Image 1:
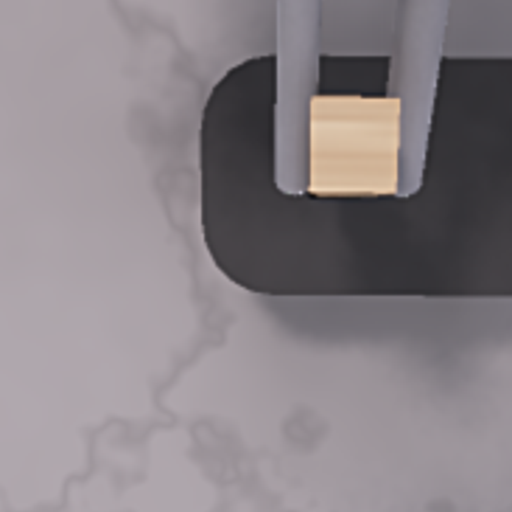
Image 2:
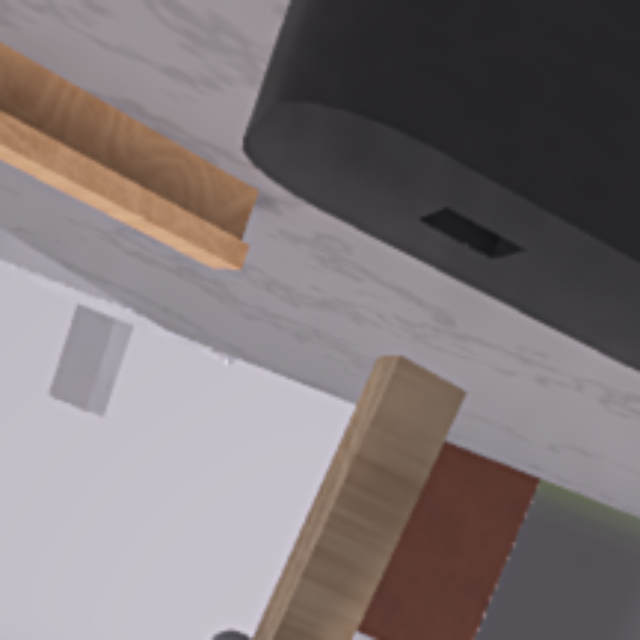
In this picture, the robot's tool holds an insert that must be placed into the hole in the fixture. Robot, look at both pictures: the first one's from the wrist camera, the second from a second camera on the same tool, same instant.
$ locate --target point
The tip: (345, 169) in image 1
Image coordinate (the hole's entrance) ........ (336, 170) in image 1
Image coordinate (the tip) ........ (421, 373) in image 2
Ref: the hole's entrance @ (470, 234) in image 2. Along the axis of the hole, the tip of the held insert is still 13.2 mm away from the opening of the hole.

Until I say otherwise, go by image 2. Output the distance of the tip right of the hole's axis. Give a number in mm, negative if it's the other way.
0.4

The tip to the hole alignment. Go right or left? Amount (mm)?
Left, 0.4 mm

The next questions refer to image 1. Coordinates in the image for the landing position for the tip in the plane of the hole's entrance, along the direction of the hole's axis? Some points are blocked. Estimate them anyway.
(338, 171)

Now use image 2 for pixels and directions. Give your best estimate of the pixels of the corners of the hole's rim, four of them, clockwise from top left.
(417, 220), (447, 207), (526, 250), (491, 259)

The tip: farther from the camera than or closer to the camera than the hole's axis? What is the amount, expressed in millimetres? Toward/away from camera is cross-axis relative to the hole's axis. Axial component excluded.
Farther, 0.2 mm

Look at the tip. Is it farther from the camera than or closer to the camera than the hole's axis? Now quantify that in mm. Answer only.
Farther, 0.2 mm

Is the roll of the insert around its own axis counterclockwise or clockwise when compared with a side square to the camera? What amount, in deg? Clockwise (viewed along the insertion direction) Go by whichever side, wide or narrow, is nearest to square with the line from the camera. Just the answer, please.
Clockwise, 17°

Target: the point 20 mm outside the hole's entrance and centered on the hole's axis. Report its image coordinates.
(391, 440)

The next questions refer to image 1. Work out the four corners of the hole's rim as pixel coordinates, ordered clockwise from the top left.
(310, 142), (363, 142), (361, 199), (309, 198)

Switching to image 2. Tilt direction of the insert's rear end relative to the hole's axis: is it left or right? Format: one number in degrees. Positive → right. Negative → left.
-3

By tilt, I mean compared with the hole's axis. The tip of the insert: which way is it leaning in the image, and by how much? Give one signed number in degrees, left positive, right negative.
-3°

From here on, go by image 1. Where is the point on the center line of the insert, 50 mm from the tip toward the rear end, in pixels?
(351, 153)

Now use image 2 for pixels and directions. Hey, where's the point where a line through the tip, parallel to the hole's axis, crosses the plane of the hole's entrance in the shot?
(474, 237)

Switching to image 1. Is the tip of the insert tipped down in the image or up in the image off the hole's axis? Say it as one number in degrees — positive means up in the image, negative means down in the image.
0

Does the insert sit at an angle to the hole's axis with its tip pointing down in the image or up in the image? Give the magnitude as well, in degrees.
0°
